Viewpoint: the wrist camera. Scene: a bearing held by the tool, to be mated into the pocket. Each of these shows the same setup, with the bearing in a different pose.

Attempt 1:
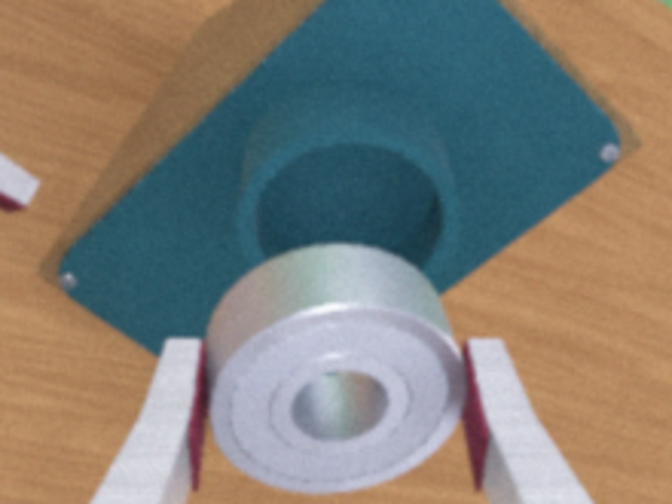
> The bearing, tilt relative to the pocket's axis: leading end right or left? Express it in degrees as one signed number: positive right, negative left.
-7
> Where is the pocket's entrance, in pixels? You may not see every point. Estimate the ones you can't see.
[348, 227]
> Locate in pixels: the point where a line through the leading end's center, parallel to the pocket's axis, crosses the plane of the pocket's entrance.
[321, 189]

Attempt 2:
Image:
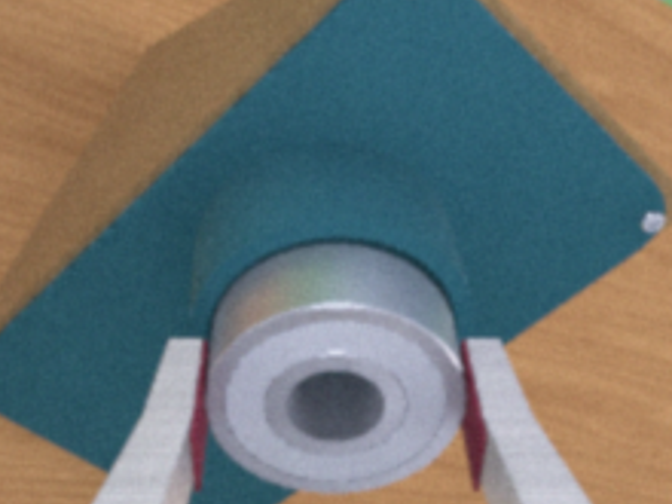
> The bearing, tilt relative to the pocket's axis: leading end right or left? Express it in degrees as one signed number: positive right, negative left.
2
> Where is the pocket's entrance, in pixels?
[332, 337]
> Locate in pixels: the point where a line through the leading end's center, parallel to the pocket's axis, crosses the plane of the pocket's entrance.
[332, 337]

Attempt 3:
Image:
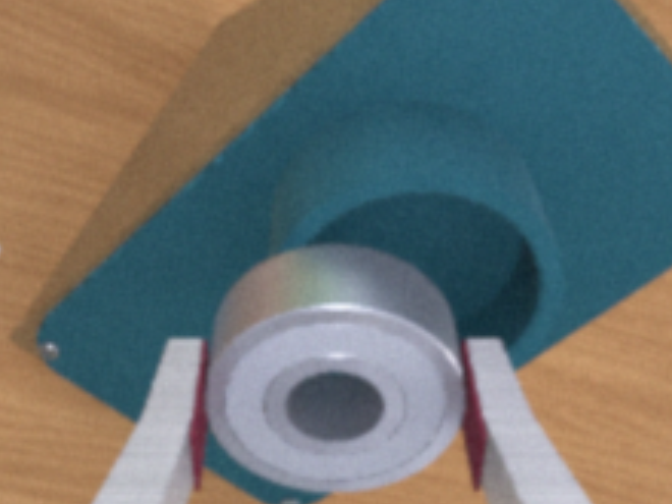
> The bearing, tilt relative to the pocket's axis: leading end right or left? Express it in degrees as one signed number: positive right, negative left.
1
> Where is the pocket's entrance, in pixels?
[414, 299]
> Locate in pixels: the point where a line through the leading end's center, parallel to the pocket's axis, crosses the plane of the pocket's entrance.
[333, 337]

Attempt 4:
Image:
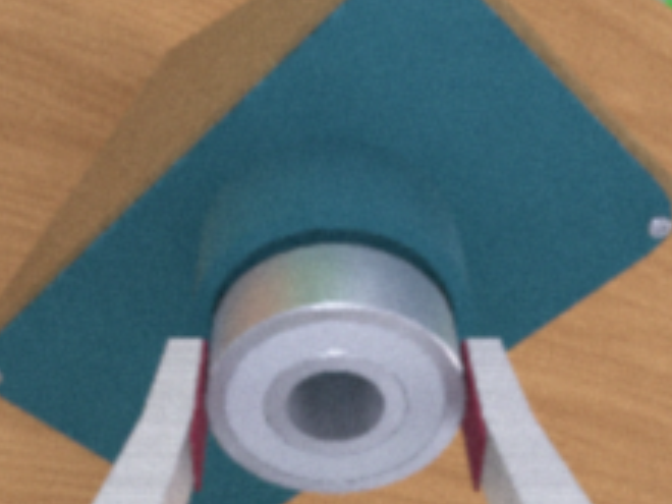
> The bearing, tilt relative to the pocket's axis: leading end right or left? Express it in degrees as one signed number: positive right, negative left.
0
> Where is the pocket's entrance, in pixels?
[332, 329]
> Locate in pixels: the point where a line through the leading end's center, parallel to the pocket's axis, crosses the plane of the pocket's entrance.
[332, 329]

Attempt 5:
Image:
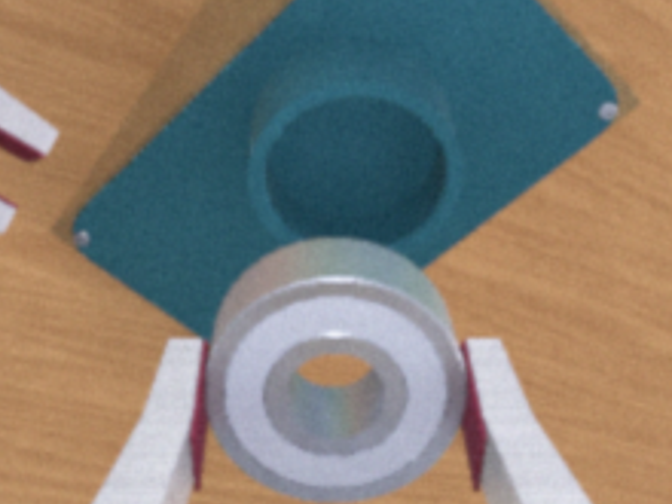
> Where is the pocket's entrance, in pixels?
[355, 180]
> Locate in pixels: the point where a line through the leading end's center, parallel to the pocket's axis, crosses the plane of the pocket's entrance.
[325, 165]

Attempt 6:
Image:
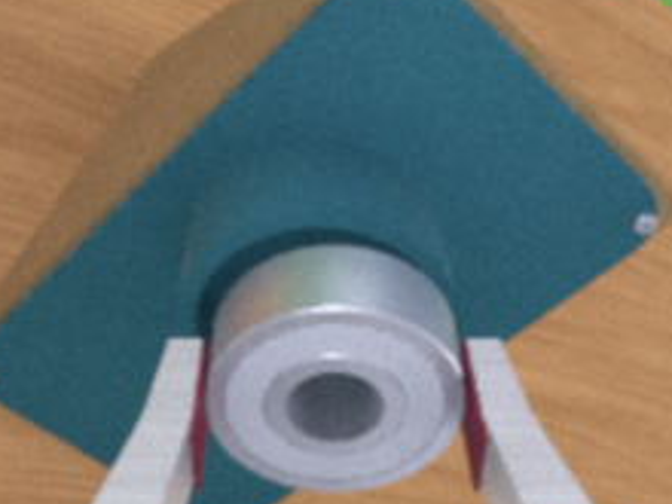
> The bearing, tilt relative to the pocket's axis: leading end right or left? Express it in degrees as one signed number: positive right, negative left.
1
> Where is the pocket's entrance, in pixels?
[316, 329]
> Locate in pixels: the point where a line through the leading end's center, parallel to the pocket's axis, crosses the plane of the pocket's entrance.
[333, 328]

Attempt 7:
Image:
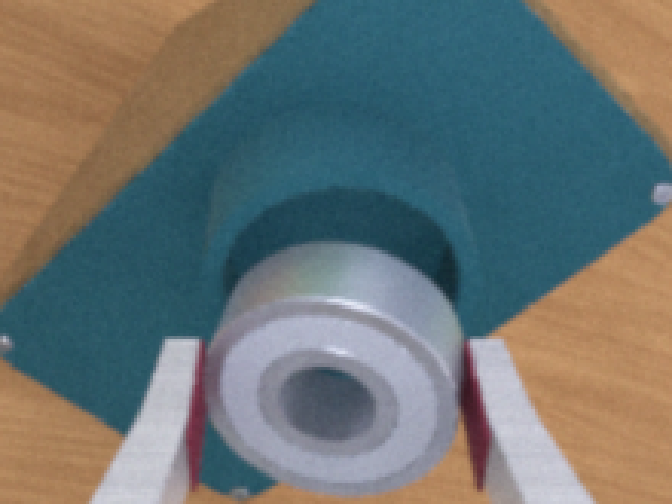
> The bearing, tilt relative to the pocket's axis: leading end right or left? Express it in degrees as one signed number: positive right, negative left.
11
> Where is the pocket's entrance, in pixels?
[340, 290]
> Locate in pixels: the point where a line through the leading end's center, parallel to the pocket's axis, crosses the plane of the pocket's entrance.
[340, 310]

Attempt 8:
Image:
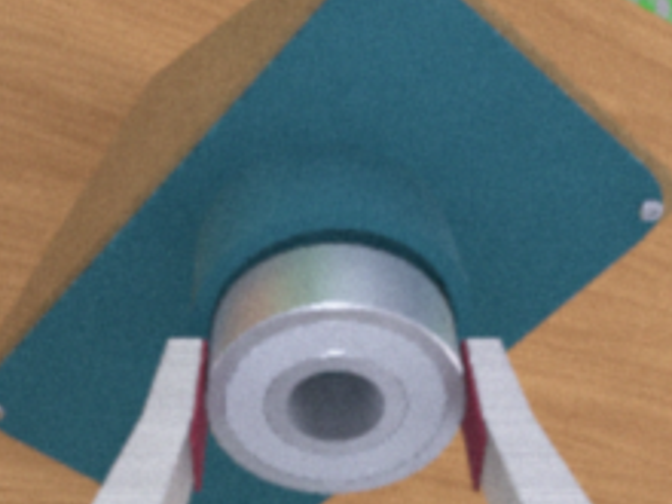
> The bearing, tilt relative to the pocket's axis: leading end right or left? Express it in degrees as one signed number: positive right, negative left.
3
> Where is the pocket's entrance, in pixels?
[332, 333]
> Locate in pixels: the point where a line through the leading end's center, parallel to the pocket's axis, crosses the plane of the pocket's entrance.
[331, 334]
